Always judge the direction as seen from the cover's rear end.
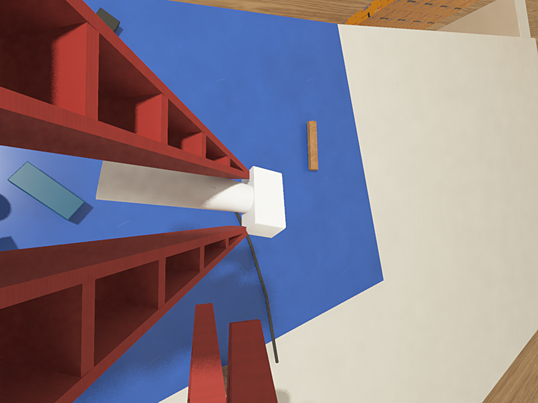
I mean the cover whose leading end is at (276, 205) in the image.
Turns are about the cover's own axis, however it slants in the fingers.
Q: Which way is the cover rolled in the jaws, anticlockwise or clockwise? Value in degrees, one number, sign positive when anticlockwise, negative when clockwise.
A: 26
